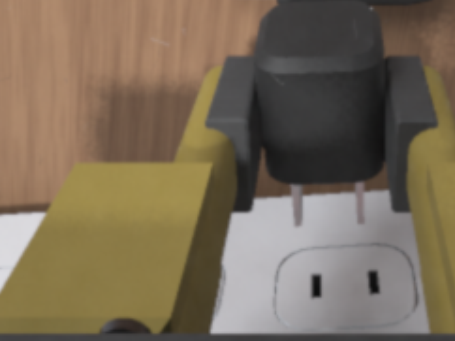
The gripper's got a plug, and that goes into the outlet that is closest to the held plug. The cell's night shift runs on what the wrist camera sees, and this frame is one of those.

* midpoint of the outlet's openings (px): (345, 283)
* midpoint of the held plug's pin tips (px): (329, 215)
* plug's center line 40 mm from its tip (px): (320, 49)
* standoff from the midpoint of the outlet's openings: 20.1 mm
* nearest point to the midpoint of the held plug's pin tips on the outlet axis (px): (339, 208)
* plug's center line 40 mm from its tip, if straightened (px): (315, 37)
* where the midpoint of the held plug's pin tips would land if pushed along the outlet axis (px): (335, 291)

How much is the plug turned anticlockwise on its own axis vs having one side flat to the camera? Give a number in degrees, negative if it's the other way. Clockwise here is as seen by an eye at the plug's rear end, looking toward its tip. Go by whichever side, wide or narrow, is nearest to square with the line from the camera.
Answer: -2

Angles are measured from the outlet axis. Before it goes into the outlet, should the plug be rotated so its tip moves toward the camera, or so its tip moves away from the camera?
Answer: It should be rotated so its tip moves toward the camera.

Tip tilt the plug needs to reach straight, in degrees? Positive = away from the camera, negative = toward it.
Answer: -7°

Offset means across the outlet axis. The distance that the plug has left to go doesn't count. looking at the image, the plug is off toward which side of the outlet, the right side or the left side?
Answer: the left side

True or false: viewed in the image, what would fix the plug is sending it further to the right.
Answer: True

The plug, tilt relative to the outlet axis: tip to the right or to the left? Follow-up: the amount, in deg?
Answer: left, 1 degree

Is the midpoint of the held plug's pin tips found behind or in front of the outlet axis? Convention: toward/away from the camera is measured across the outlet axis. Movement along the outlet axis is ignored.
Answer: in front

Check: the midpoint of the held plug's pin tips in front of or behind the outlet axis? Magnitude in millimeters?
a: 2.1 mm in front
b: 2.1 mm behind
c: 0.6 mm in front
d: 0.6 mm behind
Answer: a
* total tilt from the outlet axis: 7 degrees
